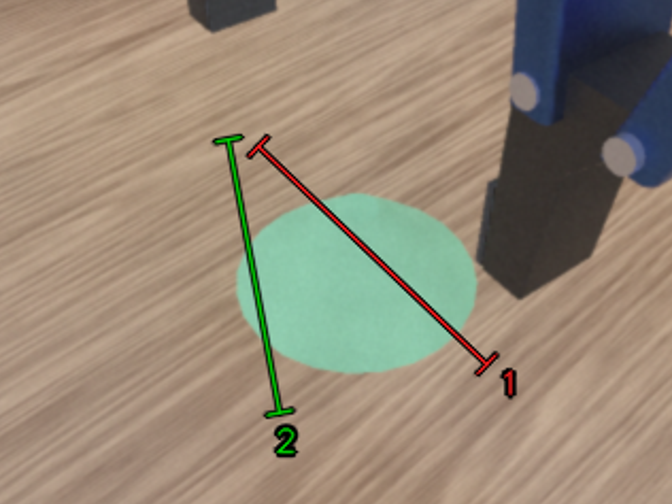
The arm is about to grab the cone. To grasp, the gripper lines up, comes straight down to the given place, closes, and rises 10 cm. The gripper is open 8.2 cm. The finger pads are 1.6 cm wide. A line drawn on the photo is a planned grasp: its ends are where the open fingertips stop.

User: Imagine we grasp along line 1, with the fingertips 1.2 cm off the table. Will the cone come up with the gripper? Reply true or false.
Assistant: false
